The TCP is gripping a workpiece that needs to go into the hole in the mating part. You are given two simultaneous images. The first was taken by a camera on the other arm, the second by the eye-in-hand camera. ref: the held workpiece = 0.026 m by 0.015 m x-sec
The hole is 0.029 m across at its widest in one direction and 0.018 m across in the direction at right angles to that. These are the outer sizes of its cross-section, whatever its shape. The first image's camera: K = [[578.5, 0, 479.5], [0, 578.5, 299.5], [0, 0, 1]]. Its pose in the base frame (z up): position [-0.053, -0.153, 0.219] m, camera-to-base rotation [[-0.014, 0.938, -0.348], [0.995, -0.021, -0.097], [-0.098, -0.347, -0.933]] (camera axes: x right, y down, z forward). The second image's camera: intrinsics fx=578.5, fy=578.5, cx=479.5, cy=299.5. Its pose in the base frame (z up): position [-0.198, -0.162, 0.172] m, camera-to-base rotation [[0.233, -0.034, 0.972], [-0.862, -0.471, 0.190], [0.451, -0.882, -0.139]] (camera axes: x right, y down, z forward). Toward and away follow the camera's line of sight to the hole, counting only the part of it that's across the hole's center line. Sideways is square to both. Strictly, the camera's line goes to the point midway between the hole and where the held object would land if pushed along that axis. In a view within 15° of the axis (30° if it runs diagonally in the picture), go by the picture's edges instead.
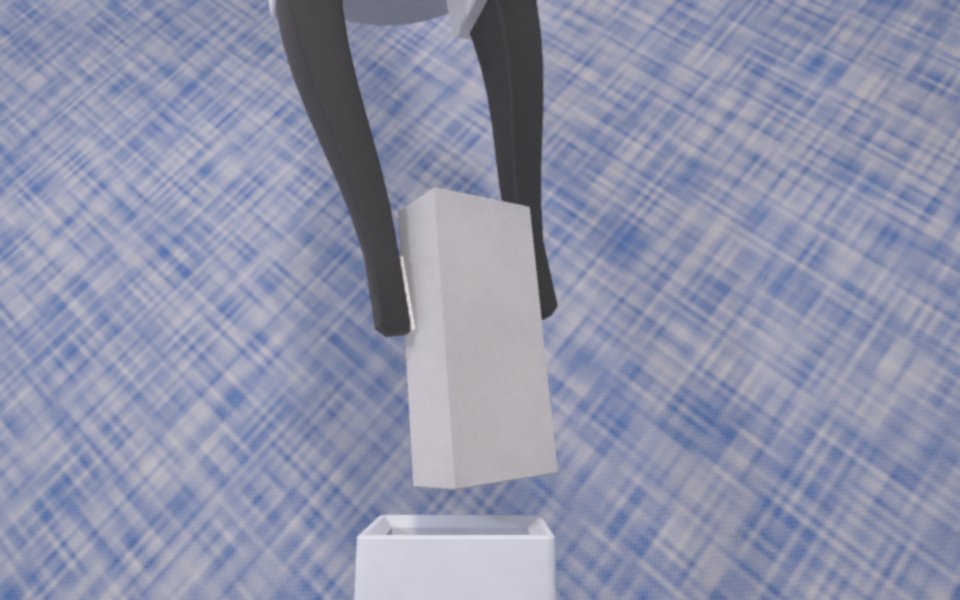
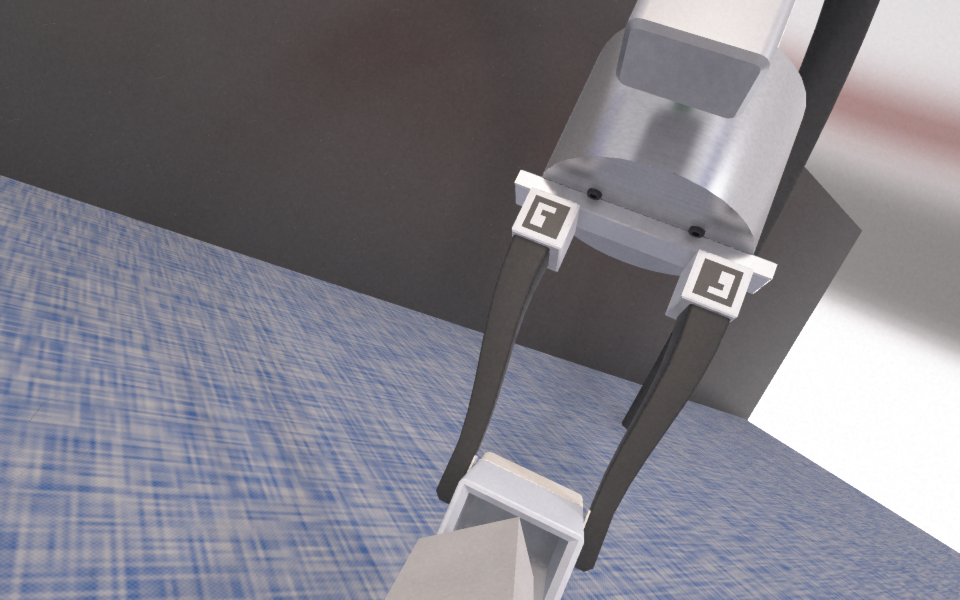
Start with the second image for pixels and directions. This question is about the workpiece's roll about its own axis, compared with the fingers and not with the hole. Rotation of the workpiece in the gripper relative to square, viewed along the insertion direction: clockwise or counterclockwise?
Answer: Counterclockwise

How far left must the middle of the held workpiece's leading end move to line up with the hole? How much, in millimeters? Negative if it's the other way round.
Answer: -5.8

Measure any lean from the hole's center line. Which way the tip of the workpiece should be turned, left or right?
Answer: It should be turned to the right.

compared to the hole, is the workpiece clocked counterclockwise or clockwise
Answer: counterclockwise
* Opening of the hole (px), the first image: (458, 524)
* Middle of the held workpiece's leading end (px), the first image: (486, 479)
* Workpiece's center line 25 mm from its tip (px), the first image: (476, 359)
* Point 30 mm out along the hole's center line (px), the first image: (459, 373)
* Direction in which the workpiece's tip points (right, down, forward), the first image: [0.08, 0.98, -0.21]
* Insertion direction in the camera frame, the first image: [0.00, 0.98, -0.21]
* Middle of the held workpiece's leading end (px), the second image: (475, 557)
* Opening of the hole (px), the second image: (503, 550)
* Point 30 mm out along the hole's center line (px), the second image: (486, 597)
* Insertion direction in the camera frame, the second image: [0.17, 0.09, 0.98]
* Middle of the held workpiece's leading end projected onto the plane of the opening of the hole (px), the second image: (481, 546)
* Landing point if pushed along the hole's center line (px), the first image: (486, 523)
